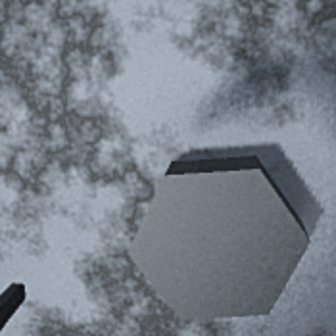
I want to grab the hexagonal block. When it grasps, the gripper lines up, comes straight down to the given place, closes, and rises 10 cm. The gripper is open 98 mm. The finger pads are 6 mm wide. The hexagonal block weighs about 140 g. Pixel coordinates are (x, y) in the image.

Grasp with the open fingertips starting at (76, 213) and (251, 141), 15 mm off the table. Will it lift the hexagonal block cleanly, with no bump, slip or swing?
No.
